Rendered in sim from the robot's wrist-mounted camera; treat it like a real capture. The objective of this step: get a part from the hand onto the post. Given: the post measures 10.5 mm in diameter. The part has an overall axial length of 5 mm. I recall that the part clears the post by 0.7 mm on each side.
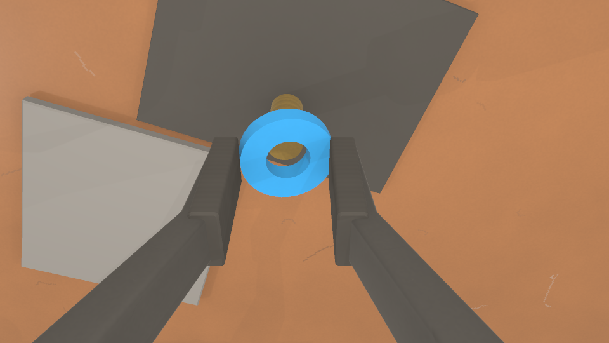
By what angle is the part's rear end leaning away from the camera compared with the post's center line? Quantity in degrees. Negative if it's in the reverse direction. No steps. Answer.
4
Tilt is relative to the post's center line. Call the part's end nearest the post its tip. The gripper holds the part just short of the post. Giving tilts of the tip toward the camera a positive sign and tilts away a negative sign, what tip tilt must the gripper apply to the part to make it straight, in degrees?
-4°
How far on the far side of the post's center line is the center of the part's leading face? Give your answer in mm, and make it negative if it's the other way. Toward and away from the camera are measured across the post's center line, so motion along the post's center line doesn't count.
-1.6
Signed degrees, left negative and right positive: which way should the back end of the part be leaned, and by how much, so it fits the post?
-10°
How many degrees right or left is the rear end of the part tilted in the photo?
10° right.
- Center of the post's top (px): (284, 144)
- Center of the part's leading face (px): (285, 148)
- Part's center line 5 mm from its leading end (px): (288, 159)
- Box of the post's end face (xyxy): [266, 127, 302, 160]
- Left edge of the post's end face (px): (265, 143)
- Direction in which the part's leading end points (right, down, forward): [-0.17, -0.60, 0.78]
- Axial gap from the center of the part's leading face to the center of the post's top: 5.2 mm
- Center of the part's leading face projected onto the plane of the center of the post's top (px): (286, 139)
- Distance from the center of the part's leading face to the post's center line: 1.7 mm
